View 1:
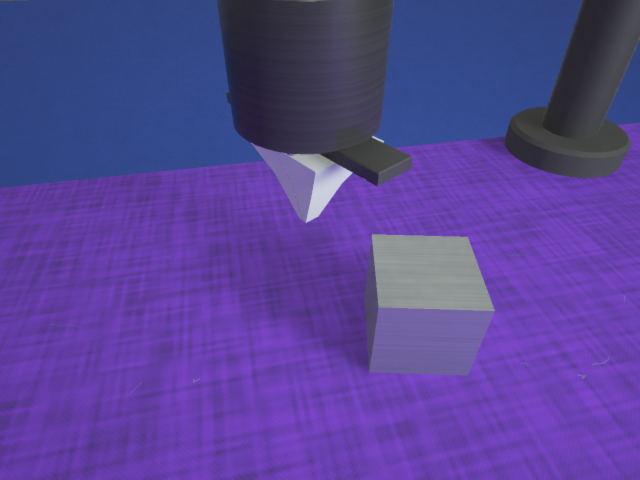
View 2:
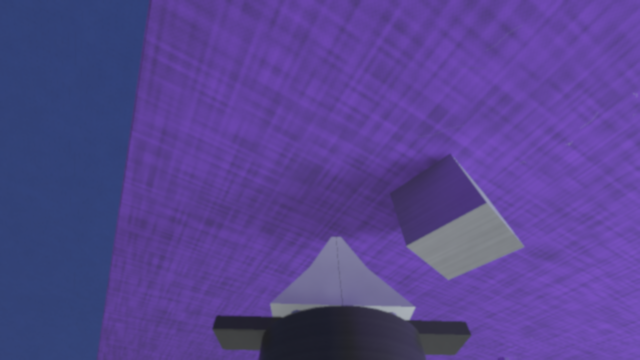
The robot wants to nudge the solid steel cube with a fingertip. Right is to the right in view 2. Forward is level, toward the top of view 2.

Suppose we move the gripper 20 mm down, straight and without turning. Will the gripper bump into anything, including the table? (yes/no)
no

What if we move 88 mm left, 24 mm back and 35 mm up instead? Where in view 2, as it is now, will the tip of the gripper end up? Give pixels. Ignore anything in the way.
(171, 320)

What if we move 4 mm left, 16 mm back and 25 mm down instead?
(327, 228)

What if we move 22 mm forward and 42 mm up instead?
(341, 287)
